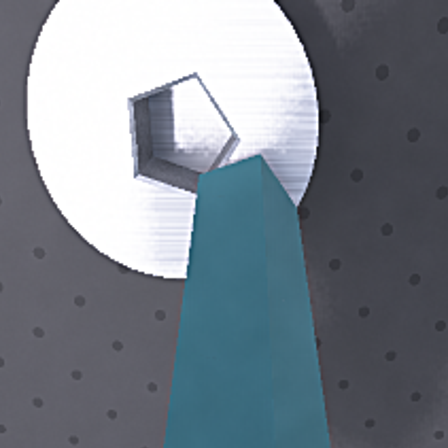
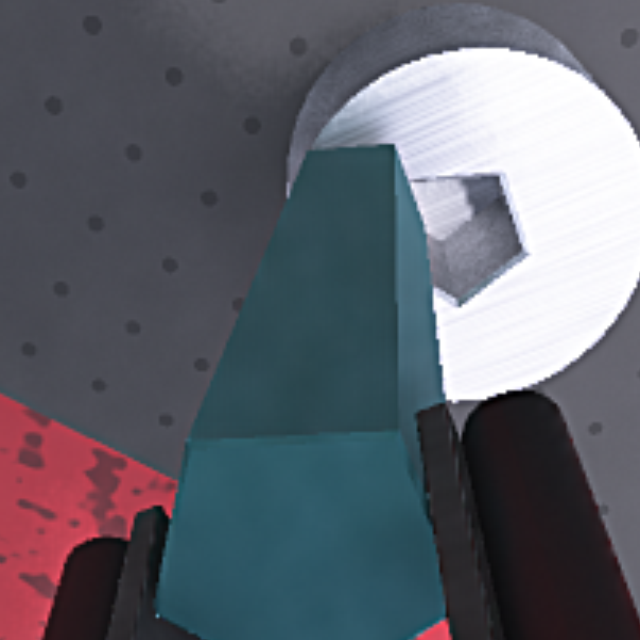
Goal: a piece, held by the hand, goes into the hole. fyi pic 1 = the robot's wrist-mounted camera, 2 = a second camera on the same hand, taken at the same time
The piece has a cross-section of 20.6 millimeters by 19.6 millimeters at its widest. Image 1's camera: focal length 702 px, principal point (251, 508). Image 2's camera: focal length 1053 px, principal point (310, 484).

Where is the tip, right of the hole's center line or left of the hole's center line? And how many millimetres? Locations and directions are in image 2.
left, 14 mm
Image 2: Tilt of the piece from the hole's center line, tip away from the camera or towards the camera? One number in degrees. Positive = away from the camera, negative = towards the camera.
9
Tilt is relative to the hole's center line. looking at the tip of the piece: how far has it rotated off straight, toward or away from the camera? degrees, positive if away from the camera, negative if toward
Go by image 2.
+9°
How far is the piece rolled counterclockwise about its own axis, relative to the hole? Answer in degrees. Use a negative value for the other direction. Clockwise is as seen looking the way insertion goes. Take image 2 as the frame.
0
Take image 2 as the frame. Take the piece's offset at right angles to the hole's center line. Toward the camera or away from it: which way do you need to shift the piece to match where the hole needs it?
Away
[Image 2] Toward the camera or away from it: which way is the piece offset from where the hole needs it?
Toward
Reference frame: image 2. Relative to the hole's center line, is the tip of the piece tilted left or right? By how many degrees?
right, 2°
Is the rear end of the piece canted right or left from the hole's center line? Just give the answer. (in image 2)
left
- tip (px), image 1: (243, 206)
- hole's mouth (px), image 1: (180, 140)
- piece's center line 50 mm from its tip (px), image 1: (243, 333)
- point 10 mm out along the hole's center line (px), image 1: (175, 147)
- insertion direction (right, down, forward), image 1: [0.00, -0.57, 0.82]
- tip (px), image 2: (354, 207)
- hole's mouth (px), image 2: (457, 237)
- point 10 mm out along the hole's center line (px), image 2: (465, 263)
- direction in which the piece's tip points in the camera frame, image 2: [0.07, -0.45, 0.89]
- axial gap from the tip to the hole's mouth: 3 mm
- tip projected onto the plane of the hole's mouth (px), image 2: (354, 200)
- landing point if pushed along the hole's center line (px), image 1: (243, 203)
